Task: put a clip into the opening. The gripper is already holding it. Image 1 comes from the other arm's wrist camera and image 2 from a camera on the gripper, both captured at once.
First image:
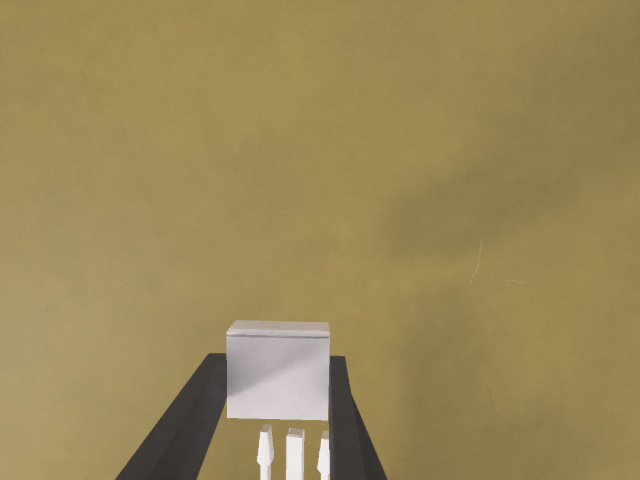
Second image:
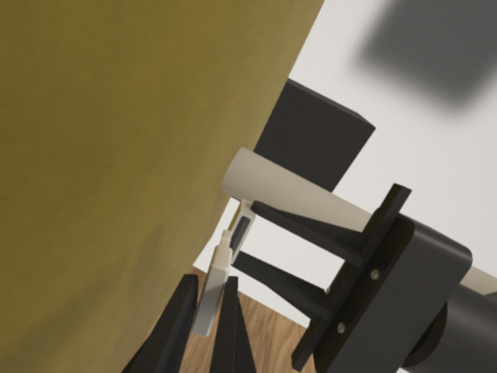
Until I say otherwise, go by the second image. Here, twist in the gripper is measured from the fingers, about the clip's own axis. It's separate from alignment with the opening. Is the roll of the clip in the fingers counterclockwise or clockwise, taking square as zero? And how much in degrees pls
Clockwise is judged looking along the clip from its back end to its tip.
Clockwise, 15°
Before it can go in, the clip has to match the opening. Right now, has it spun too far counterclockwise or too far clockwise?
counterclockwise
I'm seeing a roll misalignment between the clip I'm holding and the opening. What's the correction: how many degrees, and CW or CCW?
8° CW
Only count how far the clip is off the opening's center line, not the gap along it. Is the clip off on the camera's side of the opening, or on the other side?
the other side
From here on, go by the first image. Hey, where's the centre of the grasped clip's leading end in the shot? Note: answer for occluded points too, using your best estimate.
[295, 431]
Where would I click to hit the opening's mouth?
[279, 410]
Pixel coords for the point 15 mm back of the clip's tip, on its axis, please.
[295, 474]
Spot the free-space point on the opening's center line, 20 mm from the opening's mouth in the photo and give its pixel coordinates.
[278, 471]
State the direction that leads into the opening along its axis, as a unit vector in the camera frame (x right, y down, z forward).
[0.02, -1.00, -0.09]
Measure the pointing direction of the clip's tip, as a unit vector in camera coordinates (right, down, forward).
[0.02, -1.00, -0.09]
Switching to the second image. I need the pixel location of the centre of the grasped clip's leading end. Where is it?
[221, 250]
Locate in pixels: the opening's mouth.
[236, 238]
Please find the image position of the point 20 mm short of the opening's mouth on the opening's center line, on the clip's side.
[234, 255]
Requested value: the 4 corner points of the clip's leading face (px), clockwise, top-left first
[223, 229], [232, 231], [219, 271], [211, 269]
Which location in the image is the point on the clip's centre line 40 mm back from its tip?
[208, 302]
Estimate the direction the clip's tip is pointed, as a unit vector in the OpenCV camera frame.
[0.01, -0.21, 0.98]
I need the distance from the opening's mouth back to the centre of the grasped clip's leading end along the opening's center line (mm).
10.5 mm
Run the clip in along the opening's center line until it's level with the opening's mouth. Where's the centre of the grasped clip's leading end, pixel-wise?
[223, 241]
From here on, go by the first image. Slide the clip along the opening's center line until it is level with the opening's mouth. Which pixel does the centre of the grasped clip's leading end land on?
[296, 400]
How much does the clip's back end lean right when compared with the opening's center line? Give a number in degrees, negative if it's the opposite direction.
0
